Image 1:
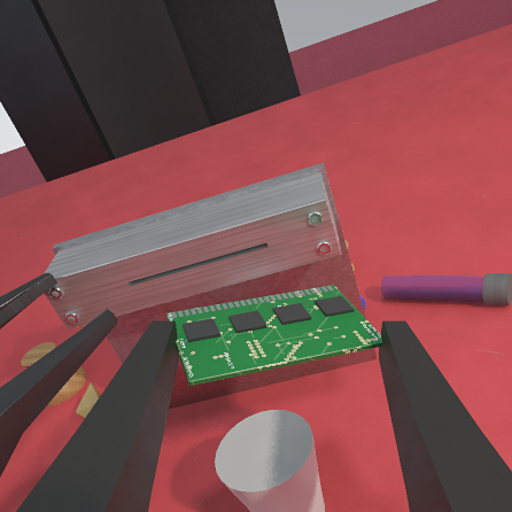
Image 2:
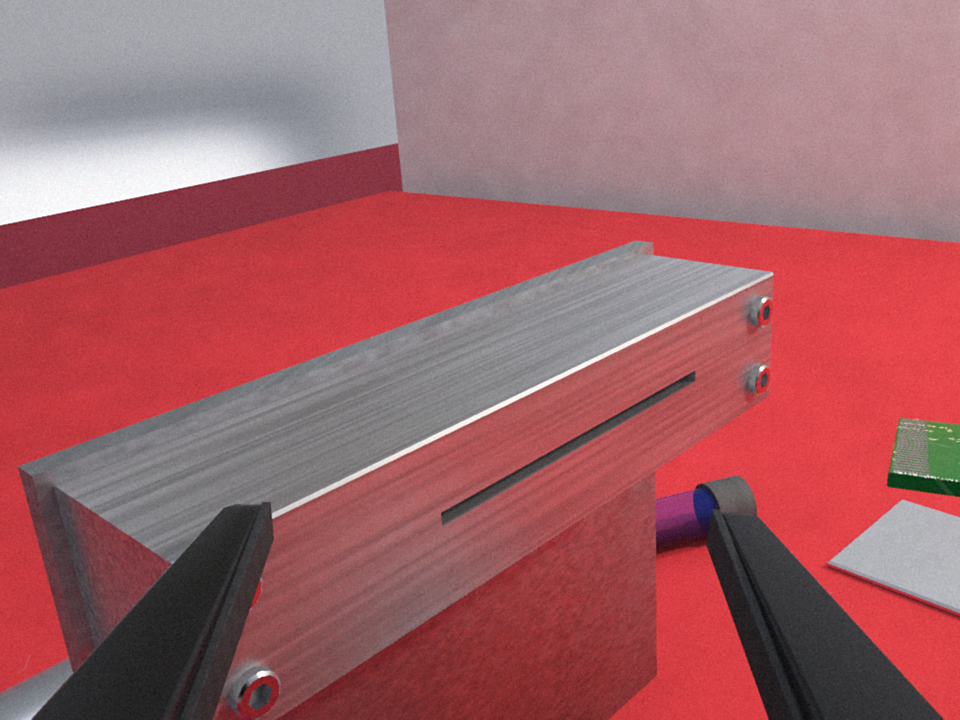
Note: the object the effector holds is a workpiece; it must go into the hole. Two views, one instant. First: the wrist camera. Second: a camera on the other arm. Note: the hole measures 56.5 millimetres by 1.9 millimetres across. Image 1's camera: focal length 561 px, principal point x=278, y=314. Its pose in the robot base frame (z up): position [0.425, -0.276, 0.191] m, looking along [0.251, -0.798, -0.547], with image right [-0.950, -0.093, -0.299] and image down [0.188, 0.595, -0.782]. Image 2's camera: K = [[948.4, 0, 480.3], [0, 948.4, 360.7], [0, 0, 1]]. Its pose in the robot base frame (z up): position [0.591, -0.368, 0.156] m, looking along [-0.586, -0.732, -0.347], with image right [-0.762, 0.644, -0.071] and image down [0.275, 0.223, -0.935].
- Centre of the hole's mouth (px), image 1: x=196, y=265
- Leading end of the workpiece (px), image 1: x=253, y=300
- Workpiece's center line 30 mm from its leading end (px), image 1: x=283, y=348
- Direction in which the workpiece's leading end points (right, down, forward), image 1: [-0.32, -0.47, 0.82]
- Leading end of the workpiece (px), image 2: x=893, y=445
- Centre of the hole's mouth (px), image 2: x=586, y=437
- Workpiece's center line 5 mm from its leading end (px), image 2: x=935, y=450
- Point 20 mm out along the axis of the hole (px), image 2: x=712, y=476
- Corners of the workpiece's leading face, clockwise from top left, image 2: x=898, y=418, x=897, y=427, x=886, y=485, x=888, y=471
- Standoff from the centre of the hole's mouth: 33.3 mm
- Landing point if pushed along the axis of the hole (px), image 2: x=678, y=391
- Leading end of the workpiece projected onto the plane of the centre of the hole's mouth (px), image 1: x=256, y=250

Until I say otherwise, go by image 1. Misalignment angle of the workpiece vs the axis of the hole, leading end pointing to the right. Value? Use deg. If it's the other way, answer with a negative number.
-17

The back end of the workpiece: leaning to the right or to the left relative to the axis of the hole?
Right

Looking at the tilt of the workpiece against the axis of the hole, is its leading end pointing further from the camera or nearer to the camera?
Further

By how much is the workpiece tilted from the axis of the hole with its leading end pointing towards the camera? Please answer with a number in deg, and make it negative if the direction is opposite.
-8

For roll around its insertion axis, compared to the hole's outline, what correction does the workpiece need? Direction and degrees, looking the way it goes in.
Counterclockwise 17°

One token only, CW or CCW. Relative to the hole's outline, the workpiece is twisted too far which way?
CW

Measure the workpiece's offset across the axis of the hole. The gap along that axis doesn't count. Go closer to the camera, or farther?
Farther.

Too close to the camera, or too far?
Too close.
